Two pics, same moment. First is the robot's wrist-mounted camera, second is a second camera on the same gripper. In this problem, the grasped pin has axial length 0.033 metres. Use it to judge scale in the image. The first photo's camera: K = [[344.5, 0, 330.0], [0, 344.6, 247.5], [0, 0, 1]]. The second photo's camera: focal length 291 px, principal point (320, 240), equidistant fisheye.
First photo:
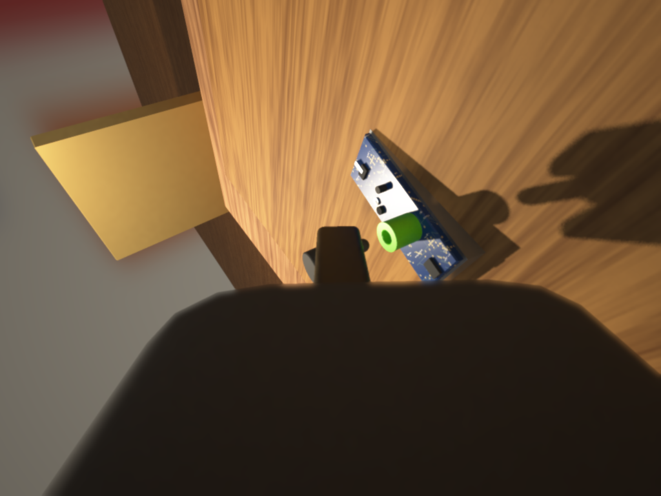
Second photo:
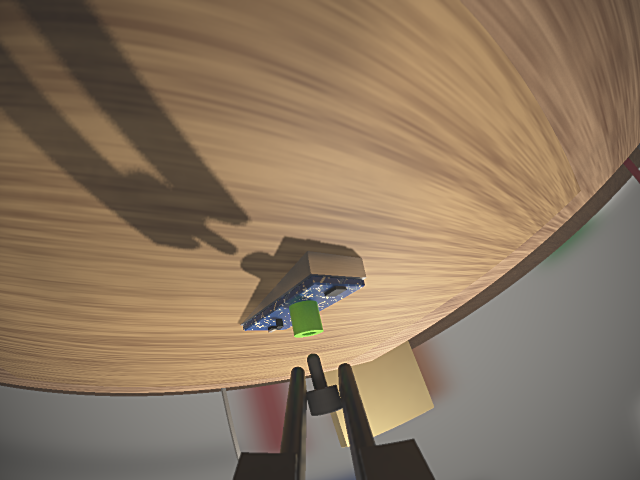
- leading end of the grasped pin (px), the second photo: (311, 353)
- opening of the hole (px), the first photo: (386, 237)
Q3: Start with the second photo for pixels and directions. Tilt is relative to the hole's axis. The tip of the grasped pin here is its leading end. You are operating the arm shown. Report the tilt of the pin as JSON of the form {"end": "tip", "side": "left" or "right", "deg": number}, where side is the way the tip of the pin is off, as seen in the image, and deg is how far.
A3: {"end": "tip", "side": "left", "deg": 2.3}
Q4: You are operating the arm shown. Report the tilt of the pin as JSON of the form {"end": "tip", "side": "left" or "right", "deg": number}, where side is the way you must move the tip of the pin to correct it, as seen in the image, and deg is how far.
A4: {"end": "tip", "side": "right", "deg": 2.3}
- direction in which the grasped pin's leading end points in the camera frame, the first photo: [0.85, -0.38, 0.36]
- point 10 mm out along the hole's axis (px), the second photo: (312, 351)
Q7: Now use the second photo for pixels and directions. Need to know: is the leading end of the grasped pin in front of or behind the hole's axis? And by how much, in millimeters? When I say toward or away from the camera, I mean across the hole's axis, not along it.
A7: behind, 1 mm
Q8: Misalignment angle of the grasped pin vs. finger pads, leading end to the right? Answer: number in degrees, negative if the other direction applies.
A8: -9.9
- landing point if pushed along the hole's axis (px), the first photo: (385, 235)
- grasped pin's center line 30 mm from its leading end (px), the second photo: (326, 407)
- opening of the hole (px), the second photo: (308, 333)
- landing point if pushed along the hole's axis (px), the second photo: (307, 334)
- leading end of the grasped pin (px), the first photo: (368, 243)
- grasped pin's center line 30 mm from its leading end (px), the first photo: (315, 267)
